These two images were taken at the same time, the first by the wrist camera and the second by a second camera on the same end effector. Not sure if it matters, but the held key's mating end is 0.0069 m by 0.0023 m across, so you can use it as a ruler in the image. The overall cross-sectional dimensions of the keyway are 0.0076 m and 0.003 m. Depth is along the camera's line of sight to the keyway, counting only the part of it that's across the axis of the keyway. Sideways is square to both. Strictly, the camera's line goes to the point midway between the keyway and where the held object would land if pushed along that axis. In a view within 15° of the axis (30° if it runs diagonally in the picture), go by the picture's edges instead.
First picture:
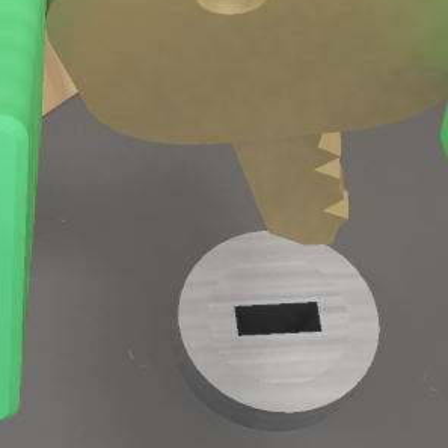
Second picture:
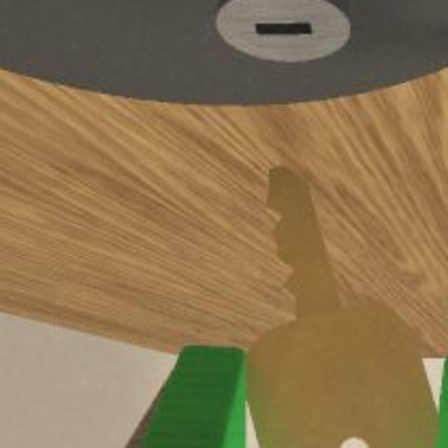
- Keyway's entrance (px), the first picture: [277, 319]
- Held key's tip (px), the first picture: [318, 231]
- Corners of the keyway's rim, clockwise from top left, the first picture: [234, 306], [317, 301], [322, 331], [238, 336]
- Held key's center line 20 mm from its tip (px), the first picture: [281, 120]
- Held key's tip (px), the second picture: [276, 170]
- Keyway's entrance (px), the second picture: [283, 28]
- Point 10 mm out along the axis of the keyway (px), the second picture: [280, 100]
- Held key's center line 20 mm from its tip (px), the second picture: [315, 312]
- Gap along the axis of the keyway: 20 mm
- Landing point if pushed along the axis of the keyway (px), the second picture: [282, 28]
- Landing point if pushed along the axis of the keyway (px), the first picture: [279, 318]
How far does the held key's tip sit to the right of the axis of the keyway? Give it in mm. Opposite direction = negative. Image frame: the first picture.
0
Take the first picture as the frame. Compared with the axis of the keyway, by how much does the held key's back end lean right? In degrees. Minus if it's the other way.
-15
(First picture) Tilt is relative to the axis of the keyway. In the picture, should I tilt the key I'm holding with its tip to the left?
Yes
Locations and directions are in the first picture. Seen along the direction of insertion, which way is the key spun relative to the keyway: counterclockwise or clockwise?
It's spun clockwise.
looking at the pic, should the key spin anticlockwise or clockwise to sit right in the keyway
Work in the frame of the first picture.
anticlockwise
